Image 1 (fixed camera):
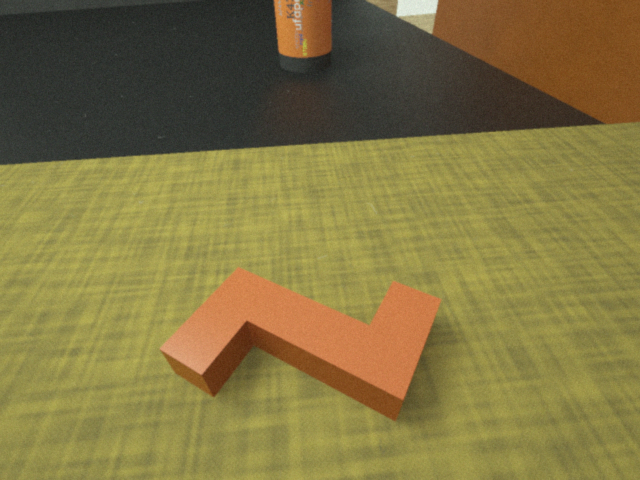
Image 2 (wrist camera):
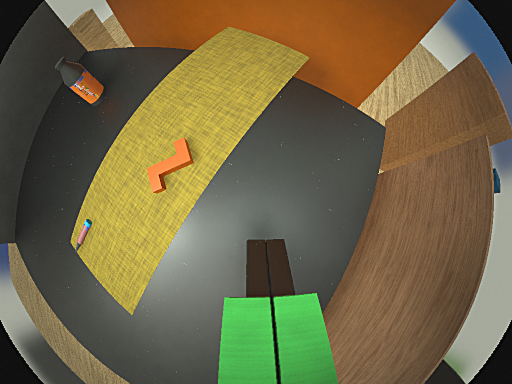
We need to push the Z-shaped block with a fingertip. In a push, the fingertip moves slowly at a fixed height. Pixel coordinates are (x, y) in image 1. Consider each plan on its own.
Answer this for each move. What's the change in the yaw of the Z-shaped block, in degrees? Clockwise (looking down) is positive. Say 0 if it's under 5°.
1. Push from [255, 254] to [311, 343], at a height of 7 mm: -39
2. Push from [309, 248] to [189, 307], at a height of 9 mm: -28
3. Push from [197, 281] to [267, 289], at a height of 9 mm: 11
